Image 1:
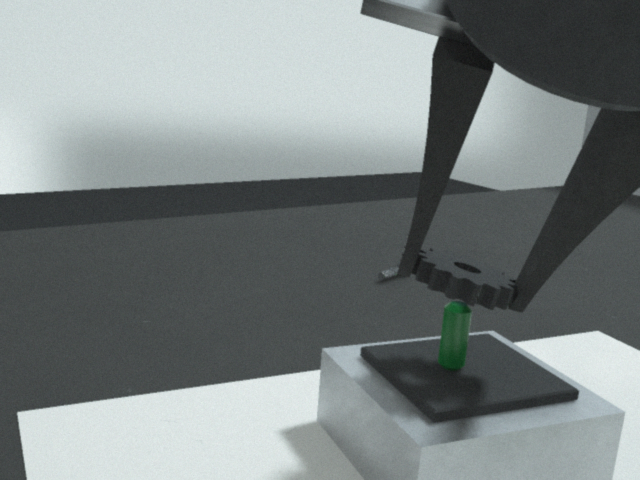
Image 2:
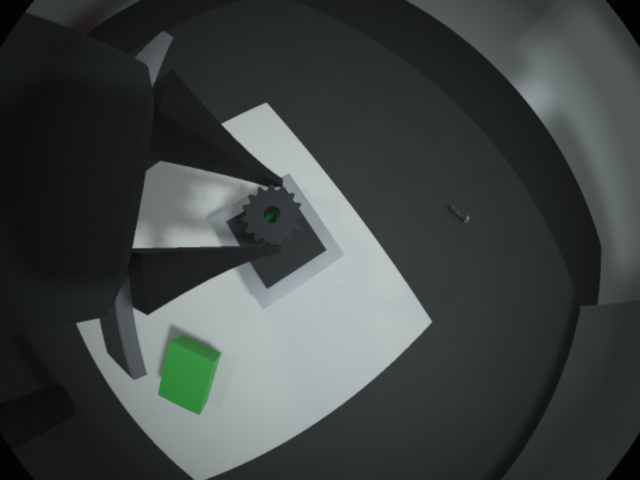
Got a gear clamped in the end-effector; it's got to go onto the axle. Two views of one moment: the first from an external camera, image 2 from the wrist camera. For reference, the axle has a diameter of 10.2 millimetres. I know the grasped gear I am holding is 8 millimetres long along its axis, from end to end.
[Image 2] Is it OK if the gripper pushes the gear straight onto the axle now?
Not yet. Tilt the gear's rear end 12° away from the camera, pivoting on its leading end. Then slide it straight on.
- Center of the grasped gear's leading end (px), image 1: [460, 287]
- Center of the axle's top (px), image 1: [458, 303]
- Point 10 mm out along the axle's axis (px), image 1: [462, 277]
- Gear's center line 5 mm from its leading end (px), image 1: [464, 275]
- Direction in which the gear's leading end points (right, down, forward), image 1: [-0.27, 0.93, 0.26]
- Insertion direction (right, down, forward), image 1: [-0.07, 0.97, 0.25]
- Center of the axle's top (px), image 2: [272, 218]
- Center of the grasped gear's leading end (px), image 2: [272, 215]
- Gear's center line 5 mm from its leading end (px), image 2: [272, 215]
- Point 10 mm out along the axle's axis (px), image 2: [271, 214]
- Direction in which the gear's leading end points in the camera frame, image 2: [-0.21, 0.00, 0.98]
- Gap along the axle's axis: 6 mm
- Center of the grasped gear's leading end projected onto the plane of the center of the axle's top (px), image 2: [272, 218]
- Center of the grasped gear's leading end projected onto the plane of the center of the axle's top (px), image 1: [458, 303]
